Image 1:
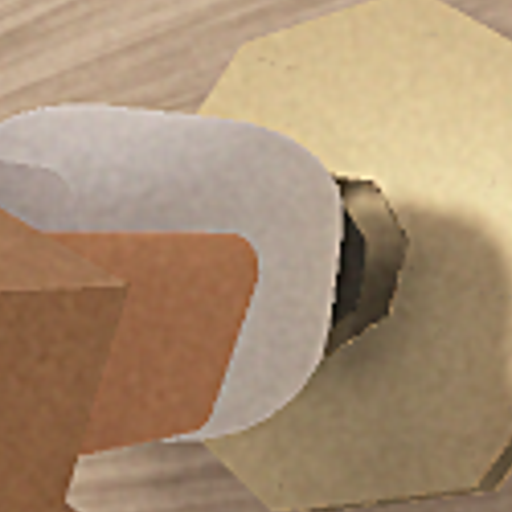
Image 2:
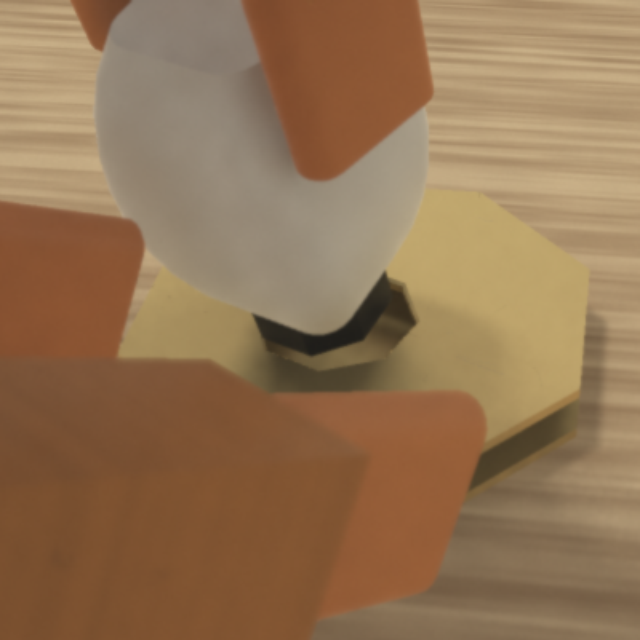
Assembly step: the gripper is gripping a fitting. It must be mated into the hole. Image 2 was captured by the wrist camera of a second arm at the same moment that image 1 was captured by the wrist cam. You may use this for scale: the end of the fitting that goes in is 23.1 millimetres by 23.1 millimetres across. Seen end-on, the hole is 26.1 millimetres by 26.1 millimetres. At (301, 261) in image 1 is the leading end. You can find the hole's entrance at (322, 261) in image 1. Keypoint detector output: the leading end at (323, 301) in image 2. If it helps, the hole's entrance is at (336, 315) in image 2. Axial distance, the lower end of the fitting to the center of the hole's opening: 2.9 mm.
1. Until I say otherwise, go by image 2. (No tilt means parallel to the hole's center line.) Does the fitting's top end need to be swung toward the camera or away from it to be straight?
The top end needs to be swung away from the camera.

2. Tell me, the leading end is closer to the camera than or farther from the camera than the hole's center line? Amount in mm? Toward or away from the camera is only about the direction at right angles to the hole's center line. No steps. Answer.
0.4 mm farther

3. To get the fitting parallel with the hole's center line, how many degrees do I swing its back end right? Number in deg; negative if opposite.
8.0

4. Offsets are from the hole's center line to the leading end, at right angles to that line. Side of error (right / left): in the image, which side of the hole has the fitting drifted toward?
Left

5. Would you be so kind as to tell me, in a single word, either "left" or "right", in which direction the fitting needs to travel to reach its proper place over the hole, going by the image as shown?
right

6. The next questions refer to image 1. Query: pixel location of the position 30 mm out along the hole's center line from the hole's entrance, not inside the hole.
(209, 213)

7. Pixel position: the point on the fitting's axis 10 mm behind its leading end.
(262, 262)

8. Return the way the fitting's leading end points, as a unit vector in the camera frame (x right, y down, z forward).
[0.56, -0.02, 0.83]

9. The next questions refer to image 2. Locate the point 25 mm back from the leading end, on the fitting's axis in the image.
(288, 199)

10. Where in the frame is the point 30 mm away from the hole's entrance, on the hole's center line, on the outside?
(319, 166)

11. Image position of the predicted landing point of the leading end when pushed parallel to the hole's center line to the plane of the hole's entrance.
(324, 314)

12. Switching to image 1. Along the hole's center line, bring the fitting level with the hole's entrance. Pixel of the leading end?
(311, 265)
